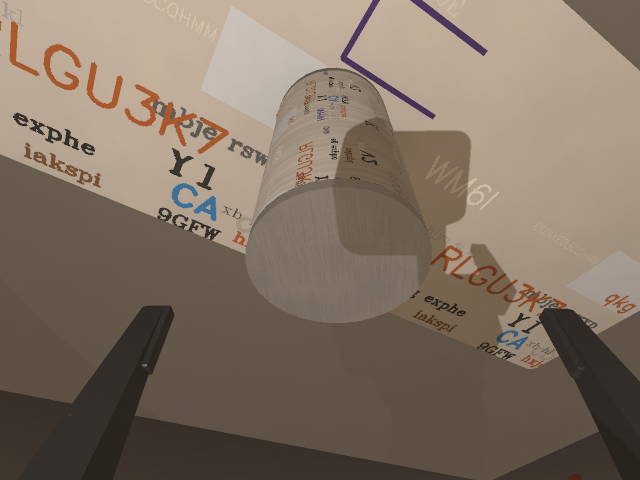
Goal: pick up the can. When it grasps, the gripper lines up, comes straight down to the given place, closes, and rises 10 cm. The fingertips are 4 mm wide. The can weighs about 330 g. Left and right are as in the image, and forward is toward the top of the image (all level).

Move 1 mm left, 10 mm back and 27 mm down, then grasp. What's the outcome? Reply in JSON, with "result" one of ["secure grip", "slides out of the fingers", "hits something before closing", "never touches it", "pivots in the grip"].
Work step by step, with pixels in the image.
Open fingertips: [201, 268] and [493, 270]
Their height above the table: 125 mm
Way in: clear.
Between the pads: nothing. They close 3 mm short of it.
Answer: {"result": "never touches it"}

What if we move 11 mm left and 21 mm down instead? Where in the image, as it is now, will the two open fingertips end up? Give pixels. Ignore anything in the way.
[160, 257] and [478, 259]

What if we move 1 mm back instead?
[173, 310] and [539, 313]

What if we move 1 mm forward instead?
[172, 307] and [542, 310]

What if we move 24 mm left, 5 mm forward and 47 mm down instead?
[143, 198] and [423, 199]

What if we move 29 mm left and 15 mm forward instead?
[41, 269] and [446, 272]
